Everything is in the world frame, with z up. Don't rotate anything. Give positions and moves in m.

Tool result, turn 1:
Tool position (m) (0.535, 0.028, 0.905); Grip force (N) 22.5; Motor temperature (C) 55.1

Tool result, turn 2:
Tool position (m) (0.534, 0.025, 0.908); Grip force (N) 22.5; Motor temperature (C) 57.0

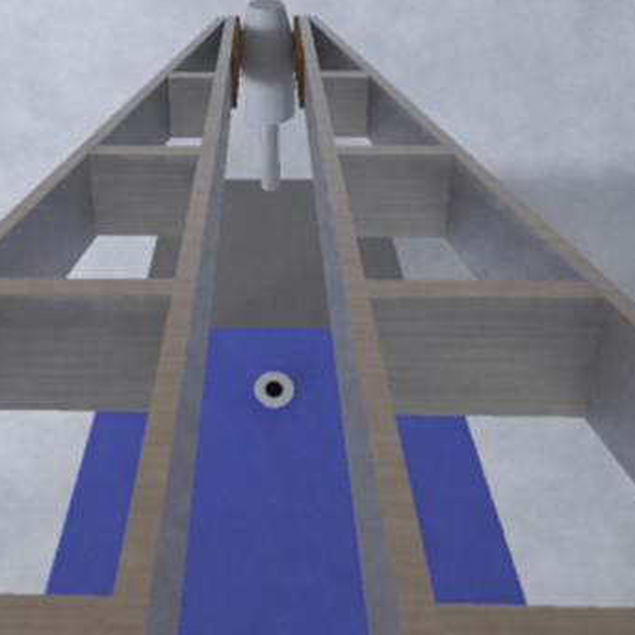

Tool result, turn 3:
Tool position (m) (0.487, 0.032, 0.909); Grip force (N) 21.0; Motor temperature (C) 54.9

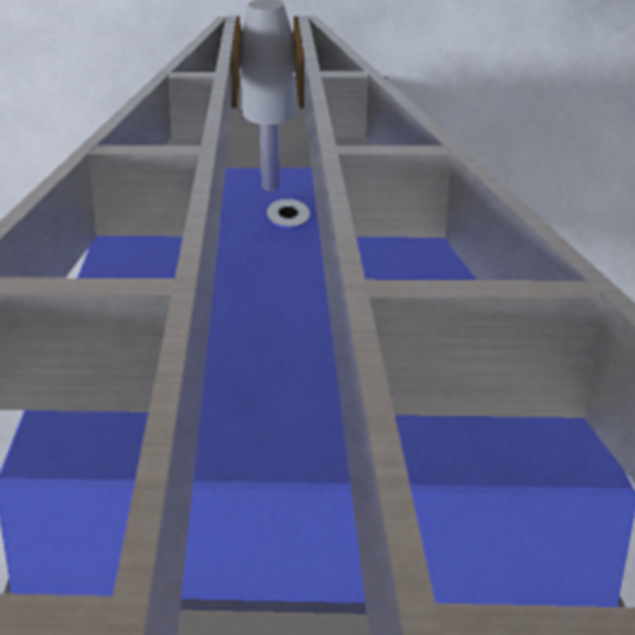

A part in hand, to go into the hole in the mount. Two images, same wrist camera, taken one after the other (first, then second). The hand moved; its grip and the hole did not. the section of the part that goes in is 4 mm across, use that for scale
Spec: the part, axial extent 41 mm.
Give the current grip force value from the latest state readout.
21.0 N

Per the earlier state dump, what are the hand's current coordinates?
(0.487, 0.032, 0.909)

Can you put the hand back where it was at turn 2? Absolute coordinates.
(0.534, 0.025, 0.908)
